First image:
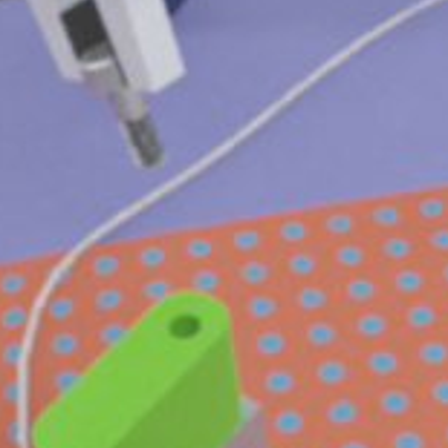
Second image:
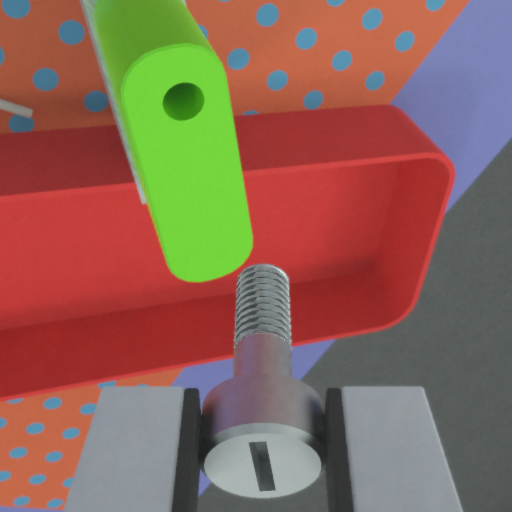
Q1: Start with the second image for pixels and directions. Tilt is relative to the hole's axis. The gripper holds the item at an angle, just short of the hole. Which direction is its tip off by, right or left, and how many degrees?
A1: Right, 18 degrees

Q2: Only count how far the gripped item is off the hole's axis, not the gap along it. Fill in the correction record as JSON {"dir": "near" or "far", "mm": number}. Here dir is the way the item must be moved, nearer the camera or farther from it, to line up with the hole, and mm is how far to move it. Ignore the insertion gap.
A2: {"dir": "far", "mm": 0.7}

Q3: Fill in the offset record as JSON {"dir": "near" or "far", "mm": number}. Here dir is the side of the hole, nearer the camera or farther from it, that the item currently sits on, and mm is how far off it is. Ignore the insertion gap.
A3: {"dir": "near", "mm": 0.7}

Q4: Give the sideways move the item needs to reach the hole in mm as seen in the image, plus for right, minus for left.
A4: +1.2 mm
